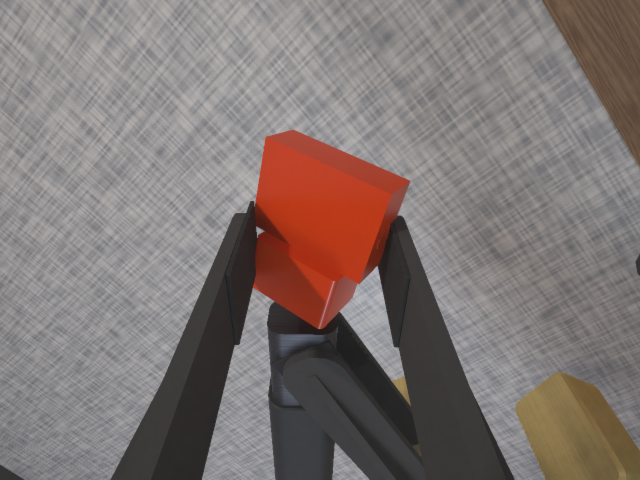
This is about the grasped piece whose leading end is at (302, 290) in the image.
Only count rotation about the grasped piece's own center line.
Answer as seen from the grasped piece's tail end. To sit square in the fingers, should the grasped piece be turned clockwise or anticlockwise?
anticlockwise

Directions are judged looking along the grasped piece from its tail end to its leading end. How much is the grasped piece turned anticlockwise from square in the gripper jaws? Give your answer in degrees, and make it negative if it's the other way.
-32

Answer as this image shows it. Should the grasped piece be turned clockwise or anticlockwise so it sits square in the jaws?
anticlockwise

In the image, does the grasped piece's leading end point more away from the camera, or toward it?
away

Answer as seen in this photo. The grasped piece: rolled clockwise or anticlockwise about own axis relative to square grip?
clockwise
